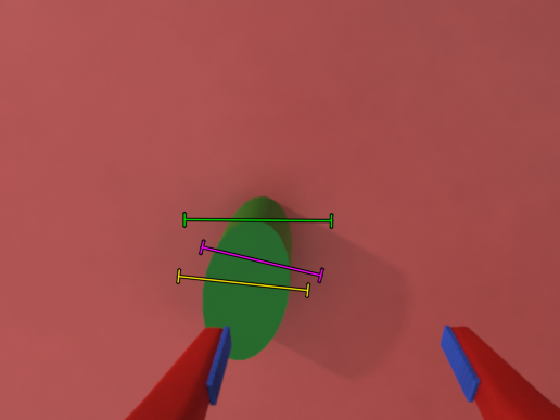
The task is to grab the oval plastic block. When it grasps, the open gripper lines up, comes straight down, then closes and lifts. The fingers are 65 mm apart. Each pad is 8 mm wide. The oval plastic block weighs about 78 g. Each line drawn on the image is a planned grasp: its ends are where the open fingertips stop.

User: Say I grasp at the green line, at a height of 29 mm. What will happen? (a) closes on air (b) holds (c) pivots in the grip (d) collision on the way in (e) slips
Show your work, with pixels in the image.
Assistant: Open fingertips: (184, 219) and (331, 220)
Way in: clear.
The fingers overlap it by 4 mm from their tips.
They meet a corner or a slope.
That's too steep for friction to hold.
Answer: e
